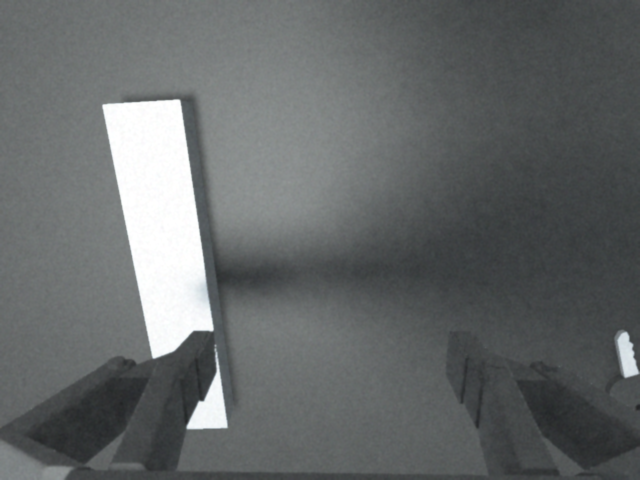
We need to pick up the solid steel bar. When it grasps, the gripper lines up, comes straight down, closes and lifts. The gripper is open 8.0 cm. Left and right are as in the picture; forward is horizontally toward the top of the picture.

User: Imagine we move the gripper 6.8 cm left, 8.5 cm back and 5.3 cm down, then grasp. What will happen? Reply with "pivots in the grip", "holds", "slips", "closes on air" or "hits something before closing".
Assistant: closes on air

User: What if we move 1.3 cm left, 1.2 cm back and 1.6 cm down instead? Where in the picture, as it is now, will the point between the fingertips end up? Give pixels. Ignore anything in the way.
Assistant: (297, 356)
